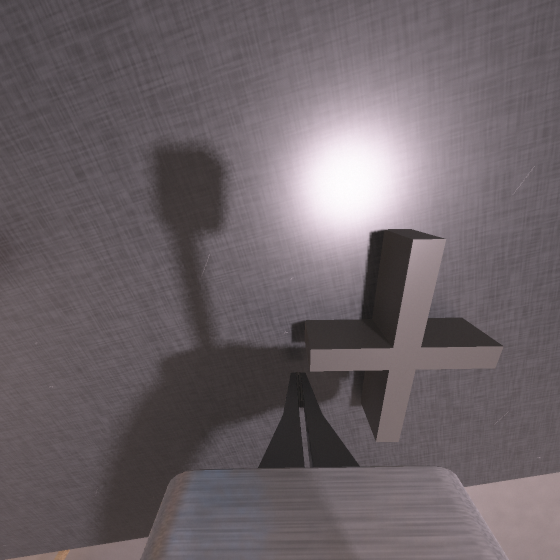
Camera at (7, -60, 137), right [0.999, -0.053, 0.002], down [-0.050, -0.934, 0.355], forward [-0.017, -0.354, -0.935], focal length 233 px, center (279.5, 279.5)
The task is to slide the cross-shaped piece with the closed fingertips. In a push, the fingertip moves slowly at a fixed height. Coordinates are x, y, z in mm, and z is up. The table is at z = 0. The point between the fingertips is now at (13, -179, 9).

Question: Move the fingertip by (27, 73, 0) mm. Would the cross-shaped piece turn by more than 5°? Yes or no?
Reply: Yes

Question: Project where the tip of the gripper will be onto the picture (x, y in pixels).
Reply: (341, 274)

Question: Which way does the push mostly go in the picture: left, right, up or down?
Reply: up
